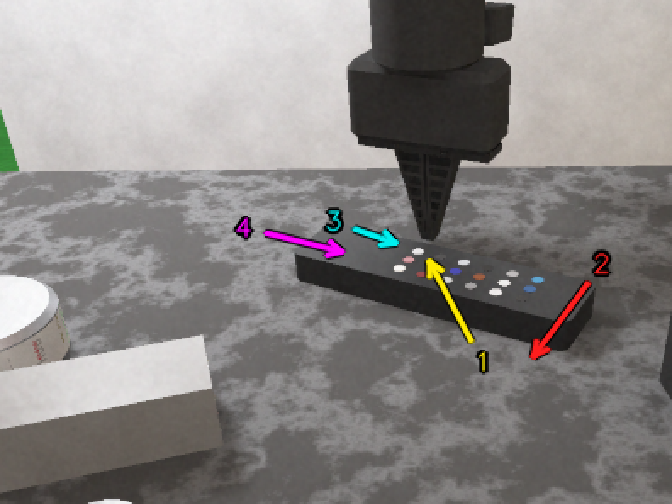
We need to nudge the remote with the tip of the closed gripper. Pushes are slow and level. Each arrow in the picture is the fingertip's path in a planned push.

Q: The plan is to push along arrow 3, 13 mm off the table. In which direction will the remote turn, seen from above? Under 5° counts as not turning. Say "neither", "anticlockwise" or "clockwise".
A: neither
